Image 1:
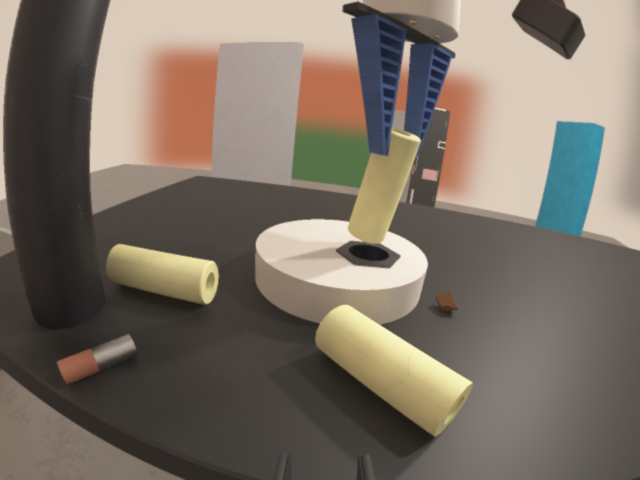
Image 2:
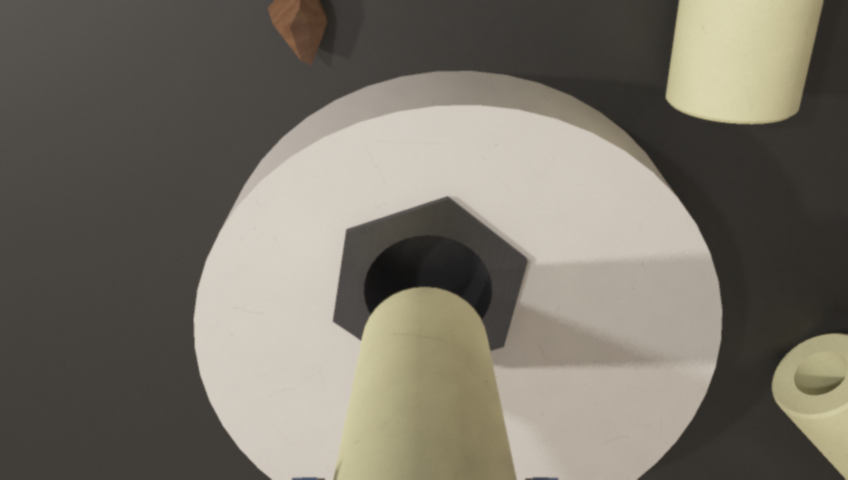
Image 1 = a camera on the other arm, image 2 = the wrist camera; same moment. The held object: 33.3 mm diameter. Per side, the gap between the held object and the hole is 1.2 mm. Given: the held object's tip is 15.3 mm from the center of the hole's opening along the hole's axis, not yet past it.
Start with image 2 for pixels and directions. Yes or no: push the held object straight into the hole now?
No. Tilt the held object's rear end 13° farther from the camera, pivoting on its leading end. Shift the held object 0.9 mm right and 7.5 mm closer to the camera. Then slide it straight in.
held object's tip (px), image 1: (366, 232)
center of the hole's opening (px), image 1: (369, 252)
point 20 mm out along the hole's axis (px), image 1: (372, 230)
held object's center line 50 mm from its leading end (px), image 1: (384, 180)
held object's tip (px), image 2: (424, 347)
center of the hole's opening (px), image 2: (428, 292)
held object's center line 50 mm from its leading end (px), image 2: (424, 445)
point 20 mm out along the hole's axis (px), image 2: (428, 333)
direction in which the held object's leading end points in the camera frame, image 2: [0.00, -0.26, 0.97]
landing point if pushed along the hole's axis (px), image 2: (424, 314)
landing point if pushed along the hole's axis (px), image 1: (363, 249)
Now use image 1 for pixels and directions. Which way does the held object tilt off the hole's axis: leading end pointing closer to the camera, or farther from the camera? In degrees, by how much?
farther, 8°
